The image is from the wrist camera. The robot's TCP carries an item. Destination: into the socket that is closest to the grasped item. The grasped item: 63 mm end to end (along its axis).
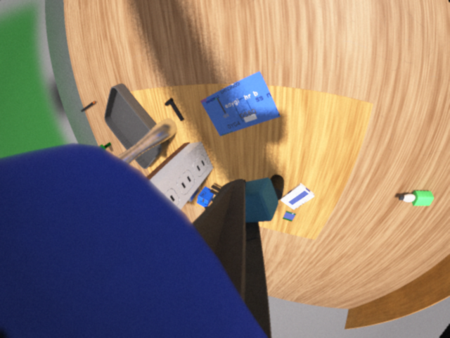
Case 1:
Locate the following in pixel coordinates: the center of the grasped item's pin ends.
[209, 205]
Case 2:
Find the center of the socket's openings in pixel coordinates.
[169, 201]
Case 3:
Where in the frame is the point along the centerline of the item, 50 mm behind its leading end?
[256, 200]
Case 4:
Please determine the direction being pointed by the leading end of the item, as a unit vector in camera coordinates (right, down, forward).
[-0.79, 0.22, 0.58]
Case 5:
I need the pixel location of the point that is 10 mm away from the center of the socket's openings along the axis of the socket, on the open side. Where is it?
[174, 202]
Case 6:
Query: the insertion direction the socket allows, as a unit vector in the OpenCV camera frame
[-0.84, 0.06, 0.54]
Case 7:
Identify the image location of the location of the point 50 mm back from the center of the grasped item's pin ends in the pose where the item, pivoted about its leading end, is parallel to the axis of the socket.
[258, 210]
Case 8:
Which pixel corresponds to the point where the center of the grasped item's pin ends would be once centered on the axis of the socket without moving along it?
[208, 207]
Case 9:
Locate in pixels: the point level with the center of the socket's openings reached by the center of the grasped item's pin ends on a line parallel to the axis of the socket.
[169, 200]
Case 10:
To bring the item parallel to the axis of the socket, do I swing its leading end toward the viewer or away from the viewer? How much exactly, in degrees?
toward, 6°
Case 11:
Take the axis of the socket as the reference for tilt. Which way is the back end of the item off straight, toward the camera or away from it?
Toward the camera, by 6°.
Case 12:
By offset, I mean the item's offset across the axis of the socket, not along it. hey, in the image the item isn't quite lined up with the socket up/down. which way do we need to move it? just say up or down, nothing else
down
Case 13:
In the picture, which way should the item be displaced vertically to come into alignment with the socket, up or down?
Down
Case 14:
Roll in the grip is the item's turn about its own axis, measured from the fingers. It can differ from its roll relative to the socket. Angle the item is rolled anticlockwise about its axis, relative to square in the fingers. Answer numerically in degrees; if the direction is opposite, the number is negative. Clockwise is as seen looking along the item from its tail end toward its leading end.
+6
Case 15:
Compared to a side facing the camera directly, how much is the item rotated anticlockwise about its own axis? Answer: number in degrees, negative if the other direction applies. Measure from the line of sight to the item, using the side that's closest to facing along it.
+33
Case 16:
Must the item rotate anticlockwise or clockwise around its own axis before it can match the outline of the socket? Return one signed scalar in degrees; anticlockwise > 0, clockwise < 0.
+10
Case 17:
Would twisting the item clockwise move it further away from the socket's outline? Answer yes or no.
Yes
